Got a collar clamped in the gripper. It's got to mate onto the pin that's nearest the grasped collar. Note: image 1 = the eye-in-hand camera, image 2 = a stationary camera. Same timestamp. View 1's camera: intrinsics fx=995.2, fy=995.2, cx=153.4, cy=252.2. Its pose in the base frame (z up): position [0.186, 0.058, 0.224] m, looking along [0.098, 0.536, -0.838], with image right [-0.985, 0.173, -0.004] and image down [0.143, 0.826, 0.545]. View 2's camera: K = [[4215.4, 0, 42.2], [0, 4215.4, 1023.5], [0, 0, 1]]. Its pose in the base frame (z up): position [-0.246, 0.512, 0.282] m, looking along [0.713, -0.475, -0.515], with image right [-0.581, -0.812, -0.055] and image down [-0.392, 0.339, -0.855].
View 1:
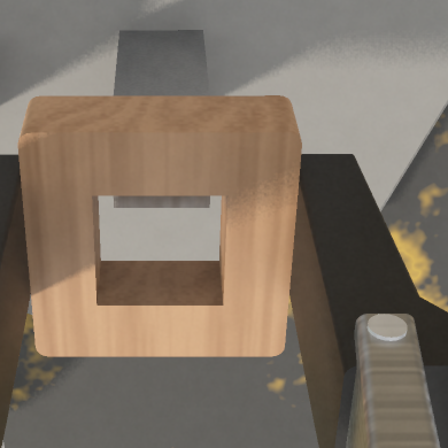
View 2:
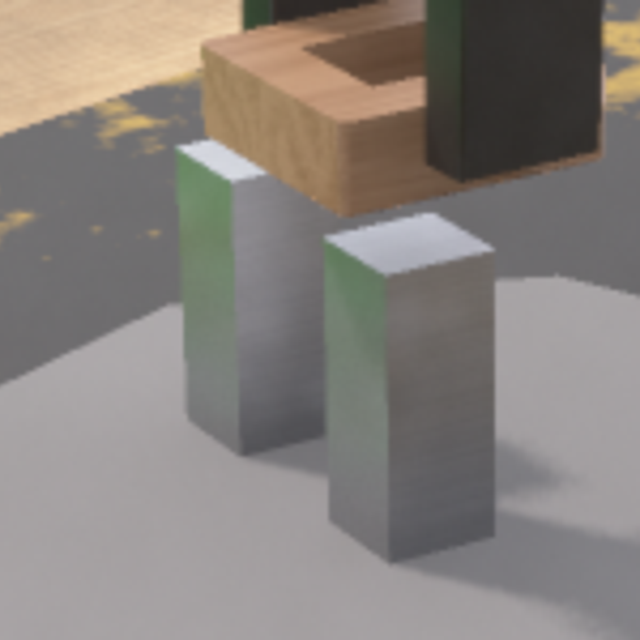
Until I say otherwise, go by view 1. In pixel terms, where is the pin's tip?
(161, 165)

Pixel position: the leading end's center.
(159, 209)

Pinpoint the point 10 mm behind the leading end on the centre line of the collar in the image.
(159, 240)

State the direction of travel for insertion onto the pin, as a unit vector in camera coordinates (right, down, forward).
[0.00, -0.55, 0.84]

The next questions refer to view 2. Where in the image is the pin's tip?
(408, 243)

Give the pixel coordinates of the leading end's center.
(401, 145)

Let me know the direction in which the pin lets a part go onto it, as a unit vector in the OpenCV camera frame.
[0.06, 0.86, 0.52]

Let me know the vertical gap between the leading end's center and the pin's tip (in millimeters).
15 mm

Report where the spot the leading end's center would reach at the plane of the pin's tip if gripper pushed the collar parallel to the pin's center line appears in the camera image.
(402, 243)

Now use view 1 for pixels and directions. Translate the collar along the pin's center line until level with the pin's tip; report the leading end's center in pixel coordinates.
(159, 169)
